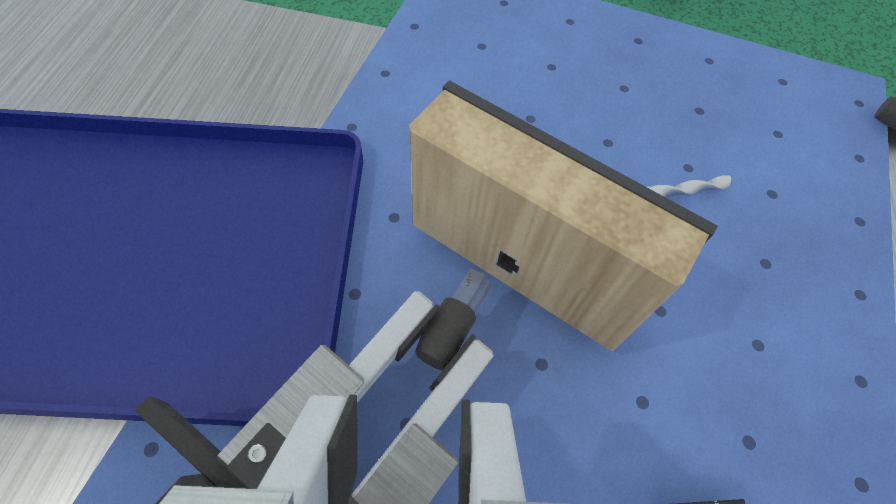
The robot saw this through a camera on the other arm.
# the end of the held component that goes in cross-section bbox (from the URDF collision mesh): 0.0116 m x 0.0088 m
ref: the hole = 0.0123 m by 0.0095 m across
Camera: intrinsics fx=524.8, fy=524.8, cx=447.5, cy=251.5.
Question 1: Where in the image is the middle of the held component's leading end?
[478, 278]

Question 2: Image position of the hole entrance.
[505, 262]

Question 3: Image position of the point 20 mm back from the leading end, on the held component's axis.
[454, 319]

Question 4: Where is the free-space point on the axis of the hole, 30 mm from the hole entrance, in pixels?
[464, 318]

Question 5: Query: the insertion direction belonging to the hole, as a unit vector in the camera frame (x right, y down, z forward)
[0.57, -0.71, 0.41]

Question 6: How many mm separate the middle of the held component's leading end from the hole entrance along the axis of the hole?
12 mm

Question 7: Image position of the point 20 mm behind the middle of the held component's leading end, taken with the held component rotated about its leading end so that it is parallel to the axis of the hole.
[449, 316]

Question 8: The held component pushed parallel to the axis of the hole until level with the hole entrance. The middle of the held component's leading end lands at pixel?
[495, 256]

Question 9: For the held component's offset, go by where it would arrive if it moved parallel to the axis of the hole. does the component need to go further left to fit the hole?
no

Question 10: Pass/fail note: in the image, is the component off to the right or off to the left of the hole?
Off to the left

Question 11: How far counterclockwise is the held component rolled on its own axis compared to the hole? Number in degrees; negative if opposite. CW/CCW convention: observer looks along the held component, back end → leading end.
+9

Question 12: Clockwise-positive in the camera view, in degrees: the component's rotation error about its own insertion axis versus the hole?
-9°

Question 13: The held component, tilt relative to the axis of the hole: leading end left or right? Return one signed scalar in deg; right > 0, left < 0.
-5

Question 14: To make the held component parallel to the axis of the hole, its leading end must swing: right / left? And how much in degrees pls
5° right
